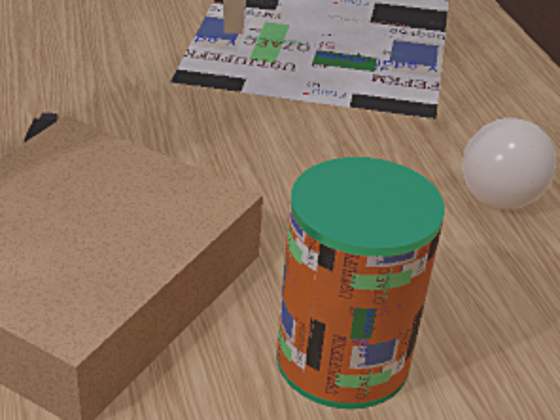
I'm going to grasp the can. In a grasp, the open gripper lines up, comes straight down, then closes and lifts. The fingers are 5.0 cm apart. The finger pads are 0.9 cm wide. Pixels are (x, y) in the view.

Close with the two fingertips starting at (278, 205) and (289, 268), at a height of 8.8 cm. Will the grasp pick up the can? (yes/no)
no
